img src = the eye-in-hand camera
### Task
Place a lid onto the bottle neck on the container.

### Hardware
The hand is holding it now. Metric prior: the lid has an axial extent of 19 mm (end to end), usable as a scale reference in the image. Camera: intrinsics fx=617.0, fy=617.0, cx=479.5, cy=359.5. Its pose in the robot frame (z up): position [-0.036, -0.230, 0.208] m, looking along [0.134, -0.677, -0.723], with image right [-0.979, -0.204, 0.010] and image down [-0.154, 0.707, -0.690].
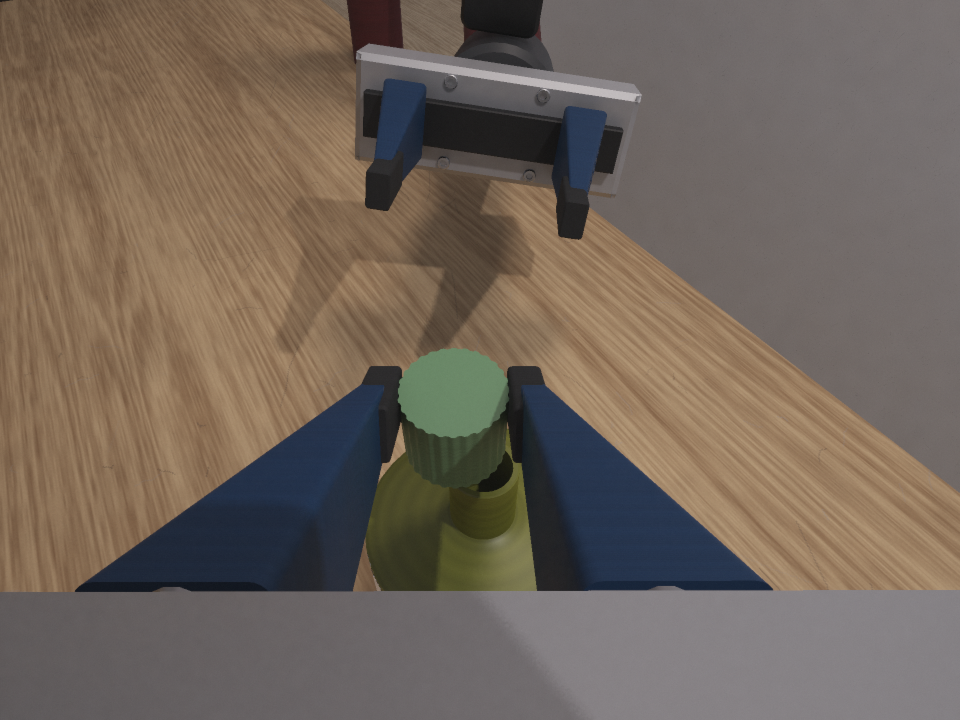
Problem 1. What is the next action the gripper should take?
Tilt the lid's top 4° to the far side, pivoting on its bottom. Shift the lid 6.2 mm right and 2.8 mm to the far side. Then push it straight on.
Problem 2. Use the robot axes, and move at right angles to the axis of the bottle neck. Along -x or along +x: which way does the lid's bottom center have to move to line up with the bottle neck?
-x
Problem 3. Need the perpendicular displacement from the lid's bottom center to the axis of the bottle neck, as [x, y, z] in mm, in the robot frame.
[-5.5, -4.0, 0.0]
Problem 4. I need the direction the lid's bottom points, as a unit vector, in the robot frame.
[0.01, -0.07, -1.00]
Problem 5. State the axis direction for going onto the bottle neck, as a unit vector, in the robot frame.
[0.00, 0.00, -1.00]
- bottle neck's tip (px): (483, 466)
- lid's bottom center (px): (455, 443)
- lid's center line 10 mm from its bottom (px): (454, 416)
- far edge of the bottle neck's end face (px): (483, 437)
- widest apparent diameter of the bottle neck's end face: 71 px
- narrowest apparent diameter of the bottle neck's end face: 60 px
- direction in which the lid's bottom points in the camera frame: [-0.01, 0.64, 0.77]
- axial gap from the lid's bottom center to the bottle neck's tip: 12.8 mm
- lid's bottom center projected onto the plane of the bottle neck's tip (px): (456, 477)
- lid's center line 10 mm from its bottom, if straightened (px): (454, 413)
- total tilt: 4°
